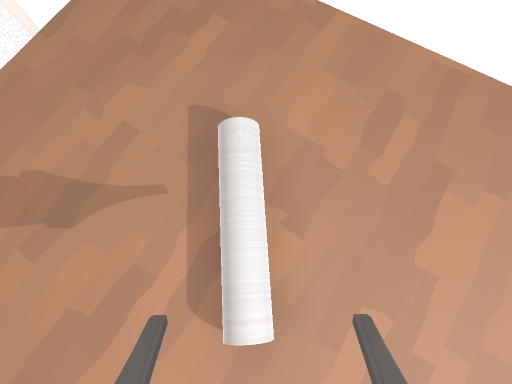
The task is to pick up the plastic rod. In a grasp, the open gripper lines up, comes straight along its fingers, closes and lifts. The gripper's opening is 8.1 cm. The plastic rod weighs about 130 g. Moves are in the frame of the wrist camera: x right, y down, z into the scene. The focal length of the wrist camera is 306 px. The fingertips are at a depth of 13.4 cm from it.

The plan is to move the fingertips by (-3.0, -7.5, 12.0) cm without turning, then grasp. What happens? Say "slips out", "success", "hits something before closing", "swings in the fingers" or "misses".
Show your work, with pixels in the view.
Open fingertips: (172, 168) and (270, 167)
Their height above the table: 0.9 cm
Way in: clear.
The fingers overlap it by 3.9 cm from their tips.
Width at the pads: 3.5 cm
Once gripped, the pads press on it about 10° from head-on.
Weight: about 130 g
Center of mass: (243, 223)
The pads can hold that.
Answer: success

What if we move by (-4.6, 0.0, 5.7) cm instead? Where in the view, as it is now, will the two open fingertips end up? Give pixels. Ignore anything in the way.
(119, 280) and (249, 280)

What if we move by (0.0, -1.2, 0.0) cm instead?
(167, 290) and (352, 289)
